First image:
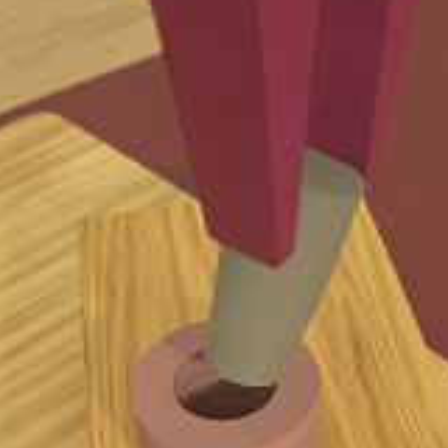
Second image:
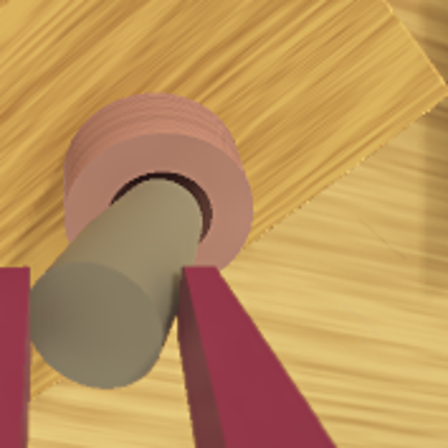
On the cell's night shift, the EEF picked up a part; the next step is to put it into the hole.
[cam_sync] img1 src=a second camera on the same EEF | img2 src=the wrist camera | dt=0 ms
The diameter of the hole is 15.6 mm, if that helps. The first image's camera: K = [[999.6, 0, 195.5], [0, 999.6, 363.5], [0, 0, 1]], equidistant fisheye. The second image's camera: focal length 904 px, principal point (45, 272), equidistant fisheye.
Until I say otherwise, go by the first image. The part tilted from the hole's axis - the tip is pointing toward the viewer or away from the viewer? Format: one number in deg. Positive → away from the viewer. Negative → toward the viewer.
-11

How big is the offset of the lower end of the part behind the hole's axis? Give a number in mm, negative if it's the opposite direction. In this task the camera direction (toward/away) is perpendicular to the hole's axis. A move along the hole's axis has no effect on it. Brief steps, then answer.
The first image: tip at (243, 362), hole at (224, 381)
The second image: tip at (161, 218), hole at (159, 218)
Let g be the gap along the axis, d the offset away from the first image's camera, and s the offset to the right in the first image
s ≈ 2.9 mm
In the first image it looks 2.4 mm out along the axis: 0.7 g + 0.71 d - 0.01 s = 2.4
In the second image it looks 0.2 mm across the axis (right is positive): -0.89 d - 0.46 s = 0.2
Solving: g = 5.2 mm, d = -1.7 mm
Answer: -1.7

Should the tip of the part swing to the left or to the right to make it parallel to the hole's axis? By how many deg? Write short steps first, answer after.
Tip at (243, 362)
30 mm back along its center line: (304, 170)
If it were straight, that would be at (229, 186)
The difference has a component of 78.3 px to the right
At about 8.01 px/mm, that's 78.3 / 8.01 = 9.8 mm
Its rear end leans asin(9.8 / 30) = 19° that way, so its tip points to the left
Answer: 19° right
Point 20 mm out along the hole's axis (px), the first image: (214, 276)
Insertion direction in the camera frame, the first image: [0.09, 0.71, 0.70]
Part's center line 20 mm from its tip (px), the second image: (120, 284)
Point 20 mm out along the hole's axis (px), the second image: (174, 304)
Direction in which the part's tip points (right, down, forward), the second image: [0.36, -0.44, 0.82]
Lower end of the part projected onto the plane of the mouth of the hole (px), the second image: (157, 198)
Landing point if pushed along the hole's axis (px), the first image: (245, 388)

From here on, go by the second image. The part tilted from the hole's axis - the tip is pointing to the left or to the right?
Right

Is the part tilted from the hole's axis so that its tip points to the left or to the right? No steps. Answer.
Right
